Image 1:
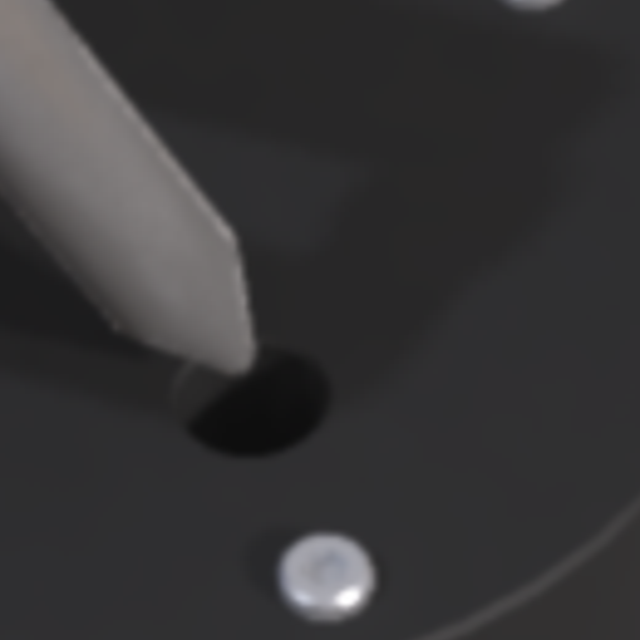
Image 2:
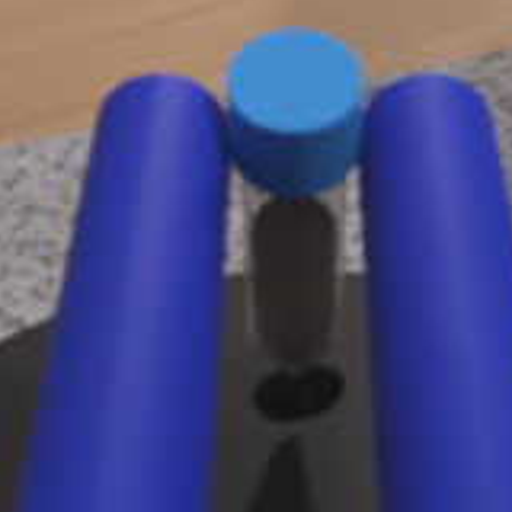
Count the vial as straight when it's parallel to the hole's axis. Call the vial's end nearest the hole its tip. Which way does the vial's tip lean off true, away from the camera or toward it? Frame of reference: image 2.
Away

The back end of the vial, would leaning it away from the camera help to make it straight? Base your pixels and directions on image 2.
Yes

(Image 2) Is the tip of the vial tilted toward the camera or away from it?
away

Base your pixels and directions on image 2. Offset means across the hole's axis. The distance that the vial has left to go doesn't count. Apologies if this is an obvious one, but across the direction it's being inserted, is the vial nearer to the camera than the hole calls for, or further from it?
nearer

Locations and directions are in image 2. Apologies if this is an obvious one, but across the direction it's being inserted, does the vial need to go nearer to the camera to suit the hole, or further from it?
further

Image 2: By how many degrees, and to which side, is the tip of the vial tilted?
7° to the left
